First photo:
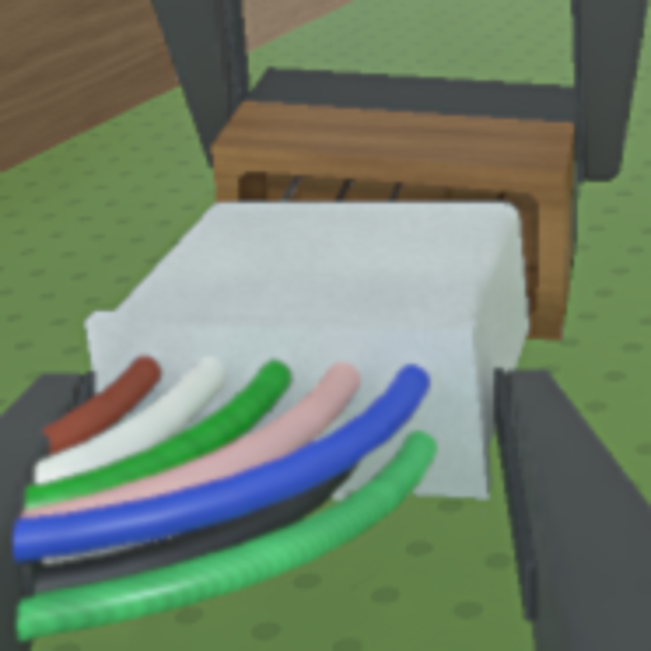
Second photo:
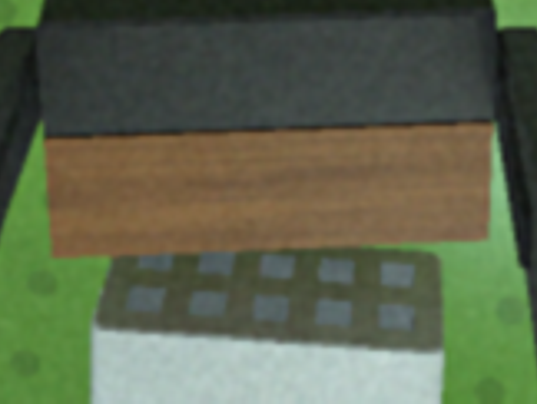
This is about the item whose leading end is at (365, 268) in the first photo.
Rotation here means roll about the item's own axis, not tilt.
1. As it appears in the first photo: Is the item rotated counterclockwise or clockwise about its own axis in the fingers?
counterclockwise
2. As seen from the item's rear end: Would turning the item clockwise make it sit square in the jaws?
yes
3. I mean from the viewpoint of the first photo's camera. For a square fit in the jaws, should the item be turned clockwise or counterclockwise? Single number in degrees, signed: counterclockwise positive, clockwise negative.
-5
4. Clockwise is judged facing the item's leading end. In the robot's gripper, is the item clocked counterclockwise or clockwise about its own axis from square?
clockwise
